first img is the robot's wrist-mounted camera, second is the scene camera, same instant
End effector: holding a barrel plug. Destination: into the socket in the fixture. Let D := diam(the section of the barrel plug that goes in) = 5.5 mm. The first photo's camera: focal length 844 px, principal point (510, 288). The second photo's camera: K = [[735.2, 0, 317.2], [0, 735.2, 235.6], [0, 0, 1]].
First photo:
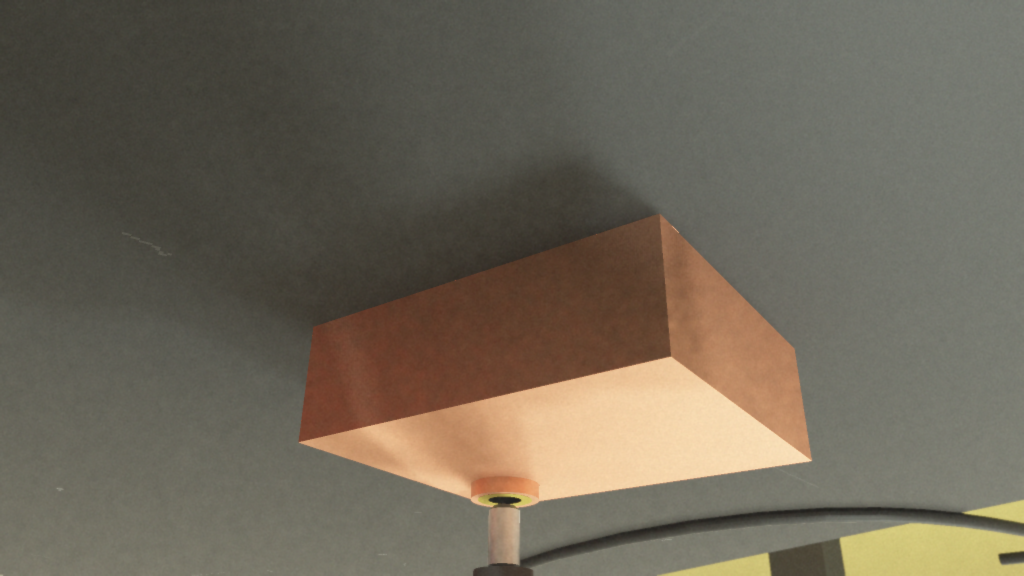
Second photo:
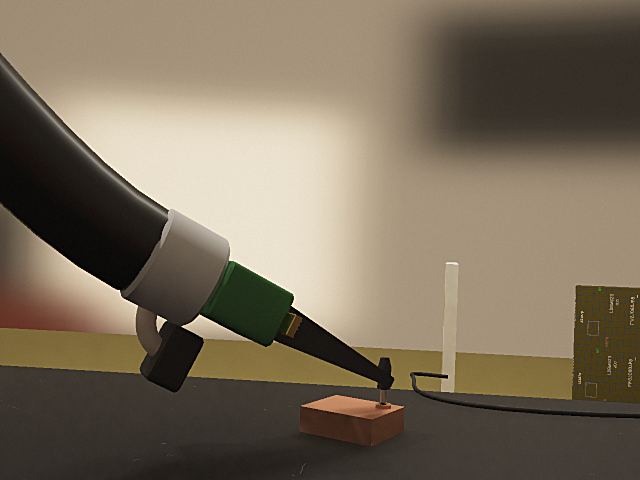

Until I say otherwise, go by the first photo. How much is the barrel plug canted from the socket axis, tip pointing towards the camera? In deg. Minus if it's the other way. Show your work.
If it were straight, the barrel plug would be seen about 77° from end-on
It's seen about 77° from end-on
Its back end leans 77 - 77 = 0°
Final answer: 0
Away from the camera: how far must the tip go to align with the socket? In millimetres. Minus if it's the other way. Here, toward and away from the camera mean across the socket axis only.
0.0
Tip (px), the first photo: (504, 506)
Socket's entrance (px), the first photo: (504, 500)
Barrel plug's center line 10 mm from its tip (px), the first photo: (503, 564)
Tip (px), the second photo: (383, 402)
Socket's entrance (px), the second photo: (383, 404)
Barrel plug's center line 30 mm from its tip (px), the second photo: (384, 363)
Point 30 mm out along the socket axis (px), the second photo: (384, 365)
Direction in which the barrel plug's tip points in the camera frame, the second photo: [-0.03, 1.00, 0.00]
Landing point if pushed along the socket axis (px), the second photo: (383, 404)
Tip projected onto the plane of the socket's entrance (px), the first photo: (504, 500)
